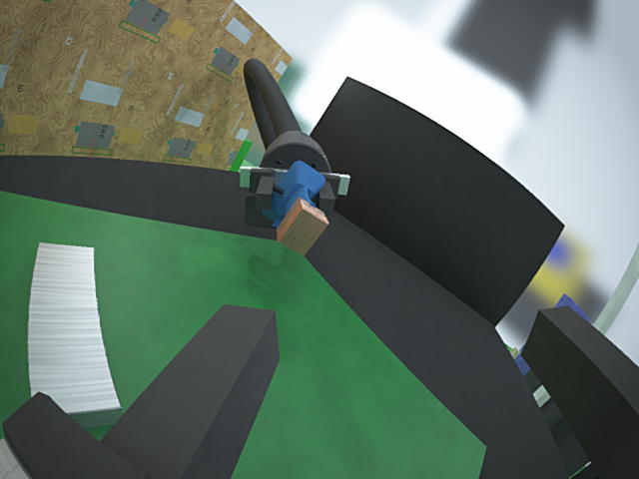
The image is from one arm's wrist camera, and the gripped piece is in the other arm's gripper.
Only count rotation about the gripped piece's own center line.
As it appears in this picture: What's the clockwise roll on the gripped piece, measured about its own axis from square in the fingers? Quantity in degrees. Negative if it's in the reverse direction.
29

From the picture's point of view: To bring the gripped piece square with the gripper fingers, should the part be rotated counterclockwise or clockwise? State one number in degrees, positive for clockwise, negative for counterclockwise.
-29

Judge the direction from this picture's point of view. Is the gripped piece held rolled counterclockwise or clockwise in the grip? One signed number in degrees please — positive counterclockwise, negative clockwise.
-29

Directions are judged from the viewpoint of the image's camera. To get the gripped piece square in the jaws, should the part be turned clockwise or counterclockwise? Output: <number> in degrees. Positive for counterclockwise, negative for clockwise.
29
